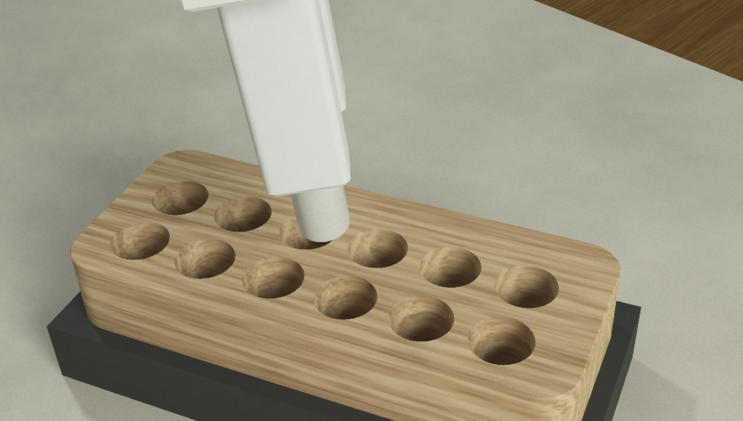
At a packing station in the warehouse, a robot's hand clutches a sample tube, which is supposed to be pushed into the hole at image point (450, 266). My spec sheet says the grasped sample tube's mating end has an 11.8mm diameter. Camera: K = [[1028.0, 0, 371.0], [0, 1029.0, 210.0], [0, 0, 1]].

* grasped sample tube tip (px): (325, 226)
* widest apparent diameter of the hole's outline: 62 px
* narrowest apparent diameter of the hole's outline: 41 px
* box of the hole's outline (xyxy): [419, 246, 481, 287]
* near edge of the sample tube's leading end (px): (324, 241)
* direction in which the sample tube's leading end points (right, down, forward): [0.15, 0.78, 0.61]
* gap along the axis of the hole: 22.9 mm
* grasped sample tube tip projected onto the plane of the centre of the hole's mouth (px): (331, 301)
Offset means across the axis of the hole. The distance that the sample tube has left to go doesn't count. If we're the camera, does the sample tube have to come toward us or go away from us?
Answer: away from us
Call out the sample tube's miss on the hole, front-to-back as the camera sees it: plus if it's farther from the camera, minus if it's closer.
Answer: -11.3 mm
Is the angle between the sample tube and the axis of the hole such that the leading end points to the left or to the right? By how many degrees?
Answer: 6° right
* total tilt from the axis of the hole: 6°
